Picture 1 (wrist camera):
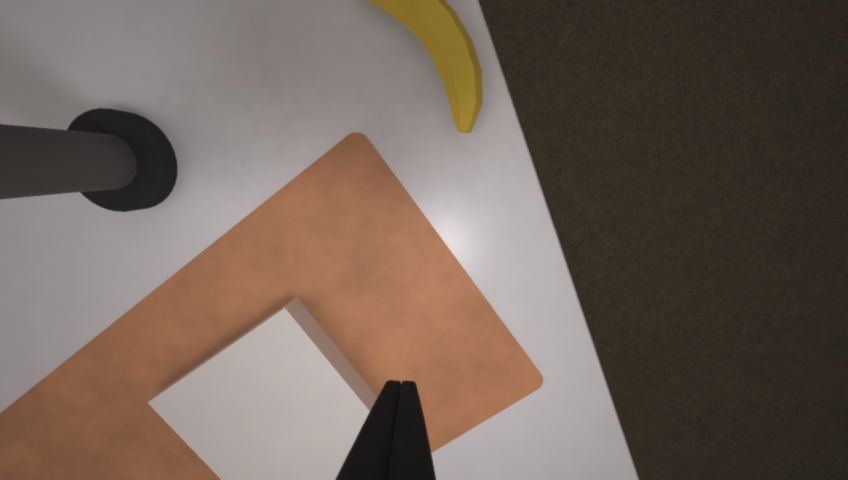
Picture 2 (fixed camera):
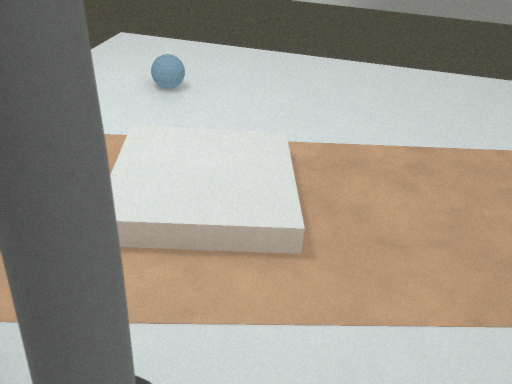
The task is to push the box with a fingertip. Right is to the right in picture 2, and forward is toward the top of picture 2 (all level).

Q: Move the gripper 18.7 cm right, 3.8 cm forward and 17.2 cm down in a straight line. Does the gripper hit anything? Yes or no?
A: No
